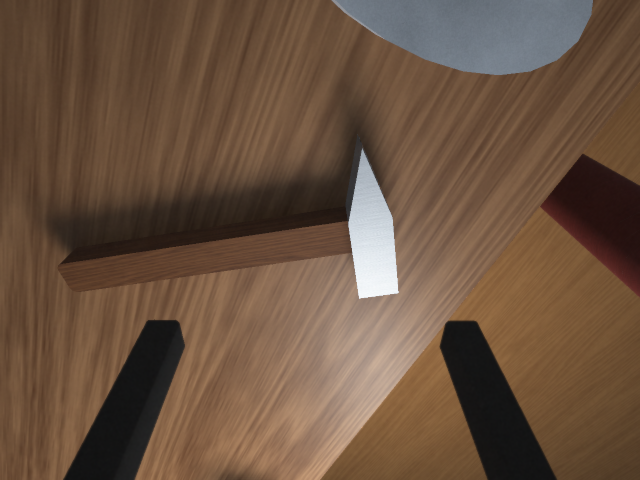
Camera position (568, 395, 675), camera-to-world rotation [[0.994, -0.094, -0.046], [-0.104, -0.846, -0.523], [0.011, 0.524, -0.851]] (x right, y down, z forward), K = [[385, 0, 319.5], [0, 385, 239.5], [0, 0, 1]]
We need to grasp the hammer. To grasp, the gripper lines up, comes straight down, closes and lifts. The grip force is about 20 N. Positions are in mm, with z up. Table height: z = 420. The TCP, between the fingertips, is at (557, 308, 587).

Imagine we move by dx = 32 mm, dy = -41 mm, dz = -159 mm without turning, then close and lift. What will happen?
It's held firmly, and lifts cleanly.
